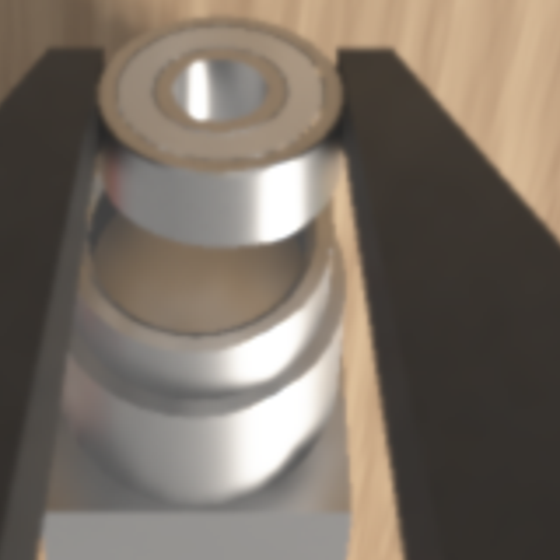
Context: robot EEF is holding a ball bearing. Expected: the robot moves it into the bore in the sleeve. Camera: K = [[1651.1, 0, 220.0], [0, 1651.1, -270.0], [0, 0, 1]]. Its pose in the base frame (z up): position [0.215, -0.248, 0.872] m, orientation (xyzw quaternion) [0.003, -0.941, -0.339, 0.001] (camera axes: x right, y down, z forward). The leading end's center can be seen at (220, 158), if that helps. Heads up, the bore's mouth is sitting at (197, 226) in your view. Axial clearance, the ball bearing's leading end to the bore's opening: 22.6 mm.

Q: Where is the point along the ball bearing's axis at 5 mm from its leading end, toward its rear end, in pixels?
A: (220, 117)
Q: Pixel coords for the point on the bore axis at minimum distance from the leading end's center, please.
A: (197, 95)
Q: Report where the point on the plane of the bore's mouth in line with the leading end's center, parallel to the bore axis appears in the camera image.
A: (219, 288)
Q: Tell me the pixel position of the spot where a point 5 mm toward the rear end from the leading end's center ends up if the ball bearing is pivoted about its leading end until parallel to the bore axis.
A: (220, 126)
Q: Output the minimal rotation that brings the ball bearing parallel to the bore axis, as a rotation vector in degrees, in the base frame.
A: [-13, 0, 0]
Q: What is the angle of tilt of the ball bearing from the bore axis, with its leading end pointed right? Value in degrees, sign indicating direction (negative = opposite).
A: 0
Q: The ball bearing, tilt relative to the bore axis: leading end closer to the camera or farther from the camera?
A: Closer
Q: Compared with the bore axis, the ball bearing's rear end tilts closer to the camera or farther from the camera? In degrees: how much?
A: 13° farther
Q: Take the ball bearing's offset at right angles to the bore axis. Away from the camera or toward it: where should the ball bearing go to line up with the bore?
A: Away from it
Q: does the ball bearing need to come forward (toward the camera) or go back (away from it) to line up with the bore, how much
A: back, 7.5 mm
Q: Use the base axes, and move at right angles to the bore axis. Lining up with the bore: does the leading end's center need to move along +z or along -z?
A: -z
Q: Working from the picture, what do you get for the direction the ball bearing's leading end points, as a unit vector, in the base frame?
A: [-0.01, 0.98, 0.22]
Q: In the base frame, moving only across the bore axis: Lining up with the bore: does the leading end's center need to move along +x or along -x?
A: +x
